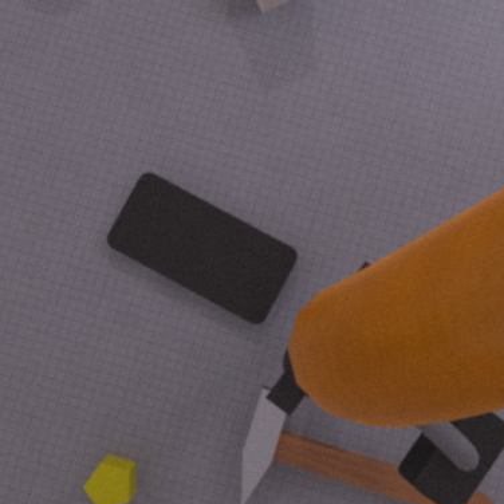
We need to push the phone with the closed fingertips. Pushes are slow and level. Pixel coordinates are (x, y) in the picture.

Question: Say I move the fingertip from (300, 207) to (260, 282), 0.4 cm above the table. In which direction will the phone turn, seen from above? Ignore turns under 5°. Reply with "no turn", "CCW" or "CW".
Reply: CW
